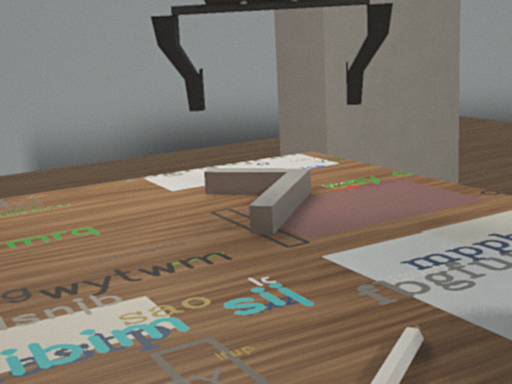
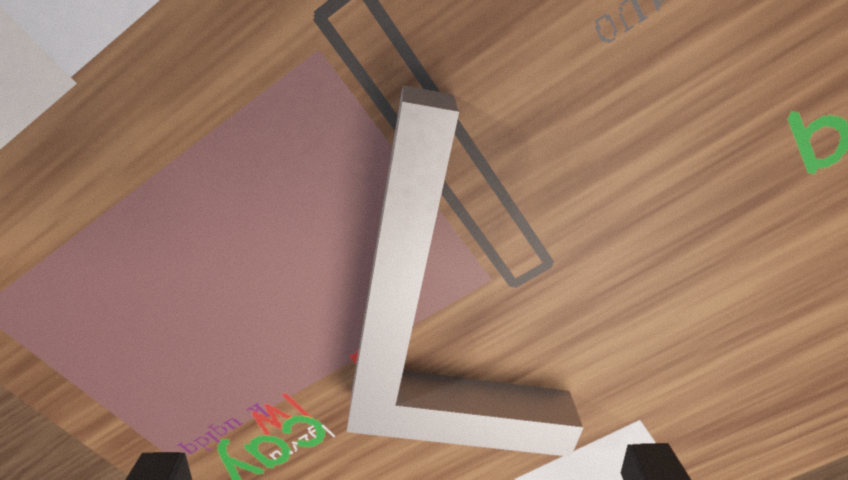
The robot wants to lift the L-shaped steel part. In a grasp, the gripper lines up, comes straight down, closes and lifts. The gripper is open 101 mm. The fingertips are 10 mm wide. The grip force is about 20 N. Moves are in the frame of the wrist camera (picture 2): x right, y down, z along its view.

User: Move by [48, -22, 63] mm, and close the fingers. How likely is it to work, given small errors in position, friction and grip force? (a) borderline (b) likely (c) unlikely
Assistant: c
